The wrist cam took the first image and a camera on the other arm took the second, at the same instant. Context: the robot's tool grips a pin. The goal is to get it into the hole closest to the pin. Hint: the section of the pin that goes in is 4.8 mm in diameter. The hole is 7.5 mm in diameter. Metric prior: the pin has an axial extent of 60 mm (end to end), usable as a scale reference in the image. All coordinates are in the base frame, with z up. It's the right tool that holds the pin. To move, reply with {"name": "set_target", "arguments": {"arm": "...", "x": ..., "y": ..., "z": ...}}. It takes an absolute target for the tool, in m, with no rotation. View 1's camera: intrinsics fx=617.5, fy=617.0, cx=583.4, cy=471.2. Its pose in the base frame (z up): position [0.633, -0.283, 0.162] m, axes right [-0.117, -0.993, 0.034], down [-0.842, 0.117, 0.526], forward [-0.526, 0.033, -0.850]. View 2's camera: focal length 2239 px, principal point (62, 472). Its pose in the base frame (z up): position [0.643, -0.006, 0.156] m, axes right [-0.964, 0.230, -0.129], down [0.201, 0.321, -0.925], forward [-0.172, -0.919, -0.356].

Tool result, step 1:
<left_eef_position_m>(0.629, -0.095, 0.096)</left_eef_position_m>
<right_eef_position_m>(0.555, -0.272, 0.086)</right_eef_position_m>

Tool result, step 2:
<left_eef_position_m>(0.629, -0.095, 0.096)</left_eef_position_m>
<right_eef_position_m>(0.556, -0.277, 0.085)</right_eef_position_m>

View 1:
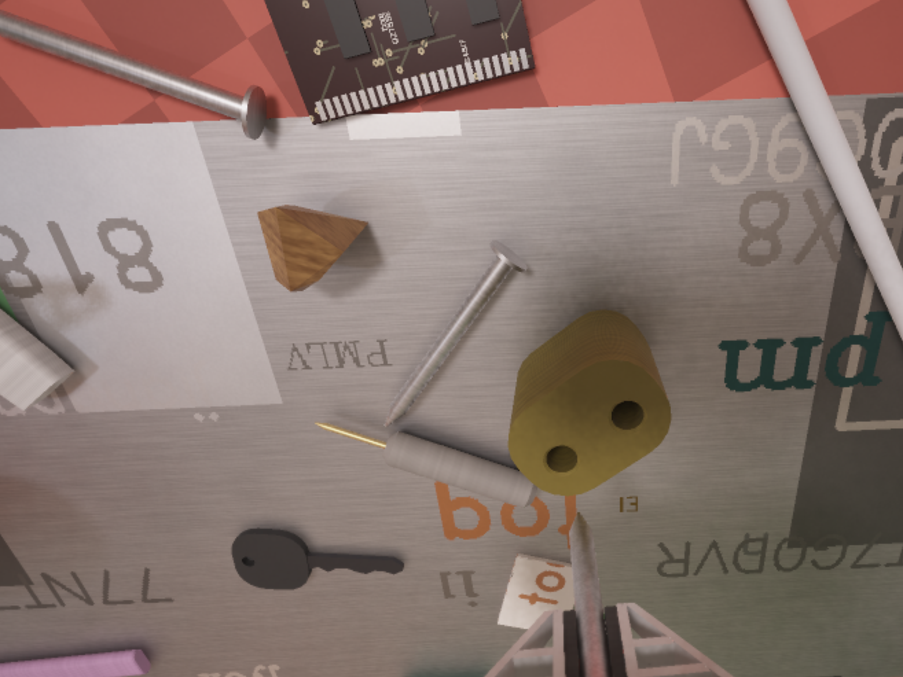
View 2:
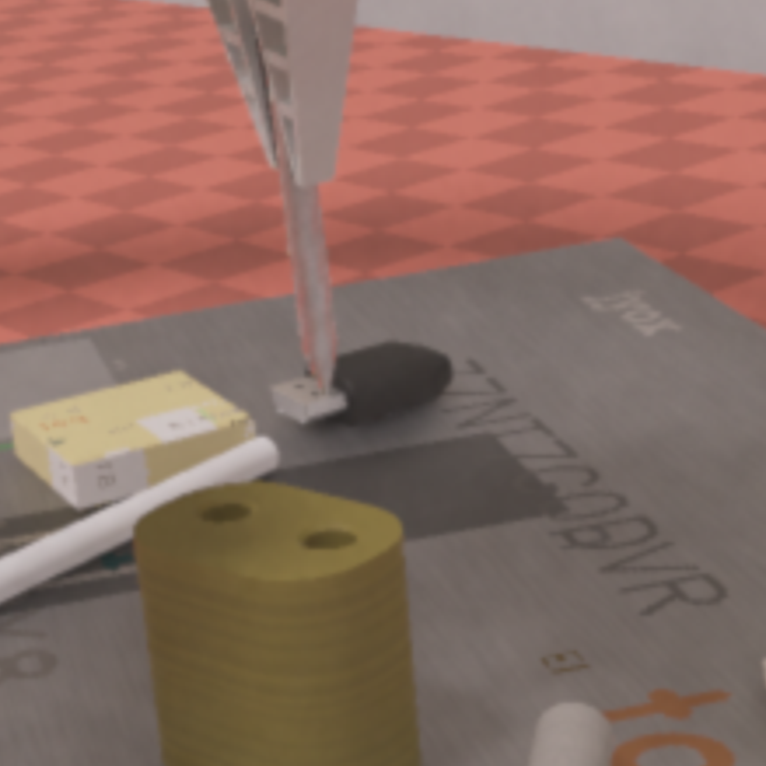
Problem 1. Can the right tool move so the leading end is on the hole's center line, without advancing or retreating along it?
{"name": "set_target", "arguments": {"arm": "right", "x": 0.558, "y": -0.274, "z": 0.085}}
